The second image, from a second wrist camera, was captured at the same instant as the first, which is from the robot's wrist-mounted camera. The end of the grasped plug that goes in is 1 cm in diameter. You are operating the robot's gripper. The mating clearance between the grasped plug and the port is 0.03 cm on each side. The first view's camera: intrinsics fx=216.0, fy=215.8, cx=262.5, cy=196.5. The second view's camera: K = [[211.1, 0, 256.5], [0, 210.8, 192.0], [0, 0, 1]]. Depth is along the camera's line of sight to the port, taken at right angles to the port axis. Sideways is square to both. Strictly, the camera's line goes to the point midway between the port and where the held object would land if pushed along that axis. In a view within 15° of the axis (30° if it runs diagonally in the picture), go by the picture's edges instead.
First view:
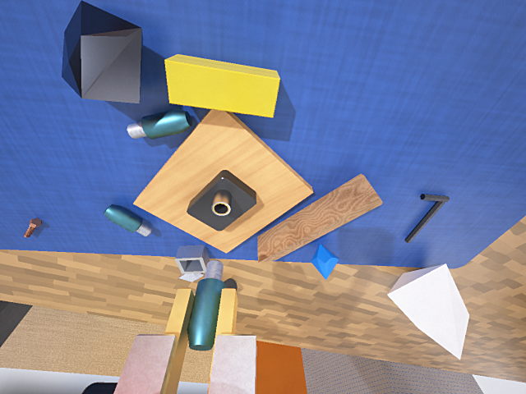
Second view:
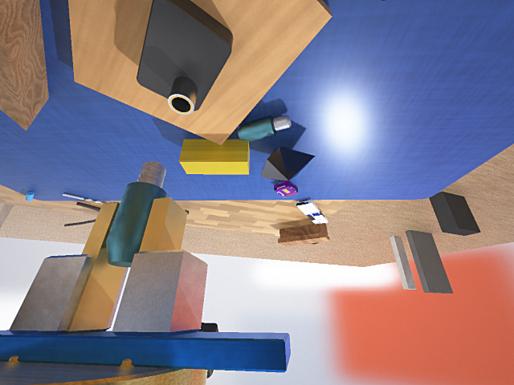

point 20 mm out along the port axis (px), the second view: (174, 131)
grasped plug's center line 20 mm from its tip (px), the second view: (143, 204)
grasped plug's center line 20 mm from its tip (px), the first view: (210, 295)
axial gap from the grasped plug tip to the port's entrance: 44.8 mm
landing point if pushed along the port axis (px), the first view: (223, 212)
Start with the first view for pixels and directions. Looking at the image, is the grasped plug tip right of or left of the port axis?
right
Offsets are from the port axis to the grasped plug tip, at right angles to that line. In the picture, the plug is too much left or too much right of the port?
Too much right
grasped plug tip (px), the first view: (215, 262)
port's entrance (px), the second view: (181, 105)
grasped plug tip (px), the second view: (155, 165)
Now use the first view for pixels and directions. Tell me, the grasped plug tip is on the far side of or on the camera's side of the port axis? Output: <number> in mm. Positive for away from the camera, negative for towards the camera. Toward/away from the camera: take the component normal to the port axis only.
3.7
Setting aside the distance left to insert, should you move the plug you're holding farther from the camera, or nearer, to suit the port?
Nearer
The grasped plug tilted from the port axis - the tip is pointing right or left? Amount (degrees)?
1 deg right
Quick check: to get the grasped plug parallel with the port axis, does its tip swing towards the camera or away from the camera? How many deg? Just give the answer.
3 deg away
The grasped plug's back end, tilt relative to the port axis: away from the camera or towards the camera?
away
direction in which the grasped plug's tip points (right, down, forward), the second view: [0.00, -0.86, 0.51]
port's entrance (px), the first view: (221, 208)
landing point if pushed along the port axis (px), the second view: (174, 99)
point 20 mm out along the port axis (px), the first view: (217, 228)
